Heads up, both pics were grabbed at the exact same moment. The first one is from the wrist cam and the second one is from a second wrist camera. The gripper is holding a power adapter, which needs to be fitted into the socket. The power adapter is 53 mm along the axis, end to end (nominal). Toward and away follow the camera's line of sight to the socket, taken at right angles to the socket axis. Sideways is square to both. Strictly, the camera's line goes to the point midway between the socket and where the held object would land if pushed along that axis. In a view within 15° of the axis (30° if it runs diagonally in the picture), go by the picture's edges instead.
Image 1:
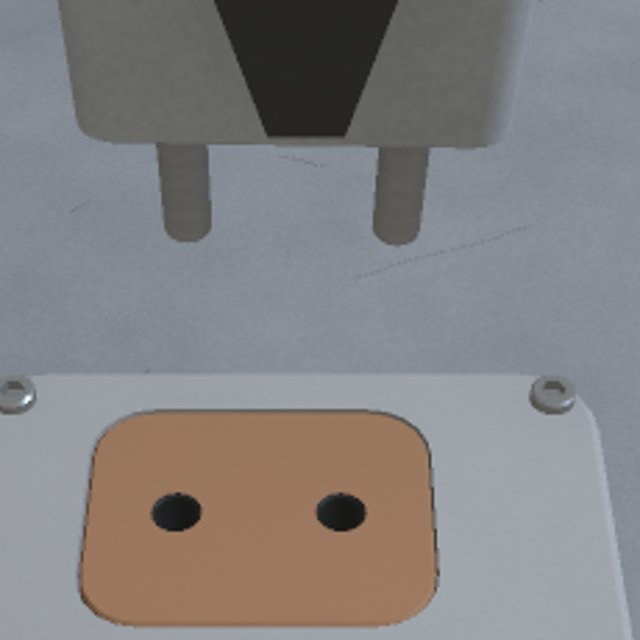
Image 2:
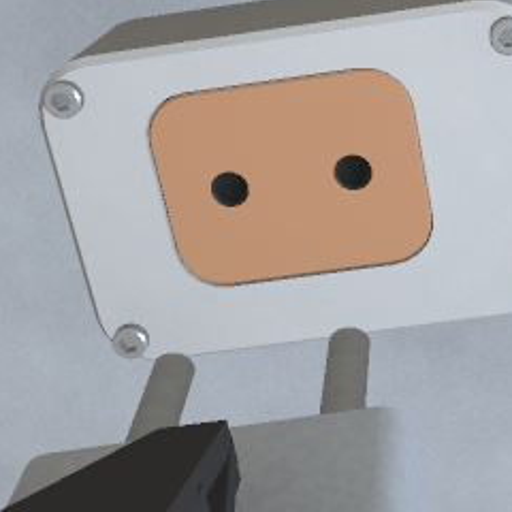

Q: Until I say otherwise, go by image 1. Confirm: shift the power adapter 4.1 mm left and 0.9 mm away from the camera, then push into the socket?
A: No. Swing the power adapter's back end 7° away from the camera, pivoting on its tip. Then make that move, and guide it straight in.
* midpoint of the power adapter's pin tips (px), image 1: x=292, y=230
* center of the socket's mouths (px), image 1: x=258, y=512
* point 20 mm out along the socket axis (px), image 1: x=253, y=387
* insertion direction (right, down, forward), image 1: [0.00, 0.58, 0.82]
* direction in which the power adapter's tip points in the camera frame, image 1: [-0.02, 0.47, 0.88]
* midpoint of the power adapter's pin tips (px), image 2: x=262, y=352
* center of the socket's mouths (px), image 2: x=291, y=181
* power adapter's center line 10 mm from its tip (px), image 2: x=245, y=428
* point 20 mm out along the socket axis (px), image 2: x=263, y=250
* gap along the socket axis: 40.7 mm
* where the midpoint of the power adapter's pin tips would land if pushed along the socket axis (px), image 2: x=319, y=182
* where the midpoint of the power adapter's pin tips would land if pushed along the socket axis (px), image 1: x=294, y=517
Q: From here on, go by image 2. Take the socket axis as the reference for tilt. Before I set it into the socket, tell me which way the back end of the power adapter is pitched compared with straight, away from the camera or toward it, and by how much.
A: Away from the camera by 6°
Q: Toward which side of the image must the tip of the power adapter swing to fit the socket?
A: Right
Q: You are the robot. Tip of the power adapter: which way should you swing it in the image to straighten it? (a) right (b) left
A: a
